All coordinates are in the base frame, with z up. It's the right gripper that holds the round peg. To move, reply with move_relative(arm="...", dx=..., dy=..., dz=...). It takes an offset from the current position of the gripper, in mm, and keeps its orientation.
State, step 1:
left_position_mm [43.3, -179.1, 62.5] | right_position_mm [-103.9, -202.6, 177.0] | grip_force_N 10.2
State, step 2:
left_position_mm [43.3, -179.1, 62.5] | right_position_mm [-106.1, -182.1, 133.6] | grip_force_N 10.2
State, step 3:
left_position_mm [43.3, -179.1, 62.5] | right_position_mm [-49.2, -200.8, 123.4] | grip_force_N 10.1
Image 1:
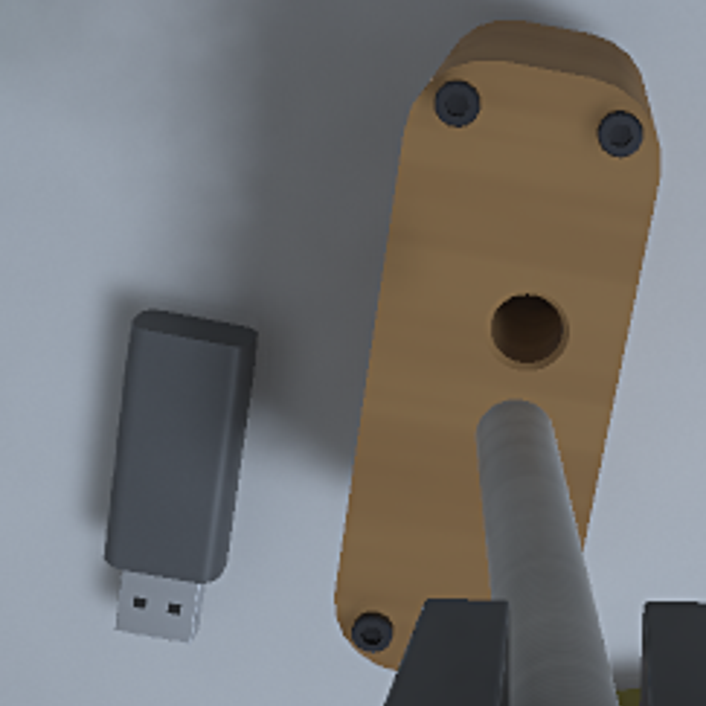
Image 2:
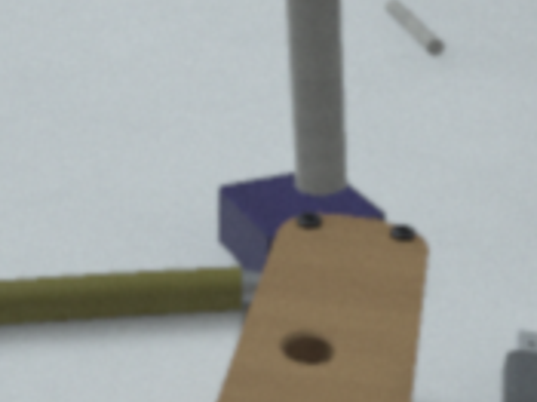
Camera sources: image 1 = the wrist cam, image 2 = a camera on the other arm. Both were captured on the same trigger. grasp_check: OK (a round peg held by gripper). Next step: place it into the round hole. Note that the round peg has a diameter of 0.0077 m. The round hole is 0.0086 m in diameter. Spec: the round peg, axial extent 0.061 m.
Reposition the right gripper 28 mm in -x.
move_relative(arm="right", dx=-28.0, dy=0.0, dz=0.0)
